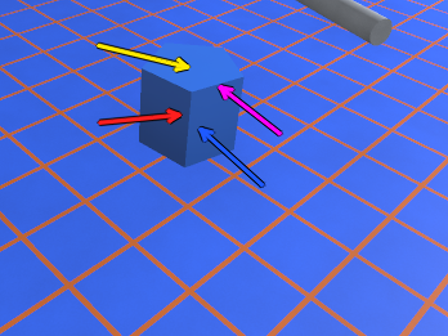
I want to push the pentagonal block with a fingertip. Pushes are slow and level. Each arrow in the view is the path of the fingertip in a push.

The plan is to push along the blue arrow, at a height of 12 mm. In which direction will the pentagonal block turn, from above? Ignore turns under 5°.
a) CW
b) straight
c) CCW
b
